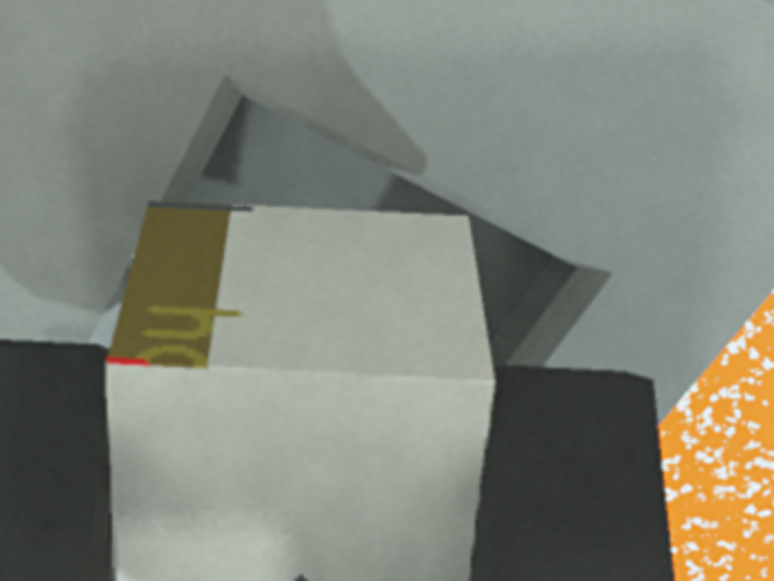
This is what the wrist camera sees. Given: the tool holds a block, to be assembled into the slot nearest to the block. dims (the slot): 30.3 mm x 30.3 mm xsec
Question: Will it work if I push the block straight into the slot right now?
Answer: Not yet. Swing the block's tail end 7° to the left and 6° away from the viewer, pivoting on its leading end. Turn it 24° clockwise, as seen from its tail end. Then push it straight in.

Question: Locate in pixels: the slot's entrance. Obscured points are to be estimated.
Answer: (325, 329)

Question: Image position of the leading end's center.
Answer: (301, 344)

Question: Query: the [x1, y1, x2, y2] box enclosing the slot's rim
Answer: [98, 106, 577, 519]

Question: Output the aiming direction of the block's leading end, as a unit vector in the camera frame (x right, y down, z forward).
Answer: [0.04, -0.48, 0.88]

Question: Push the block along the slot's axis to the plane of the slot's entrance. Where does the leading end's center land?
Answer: (311, 309)

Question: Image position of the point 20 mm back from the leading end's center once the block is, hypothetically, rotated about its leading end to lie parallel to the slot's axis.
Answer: (254, 508)
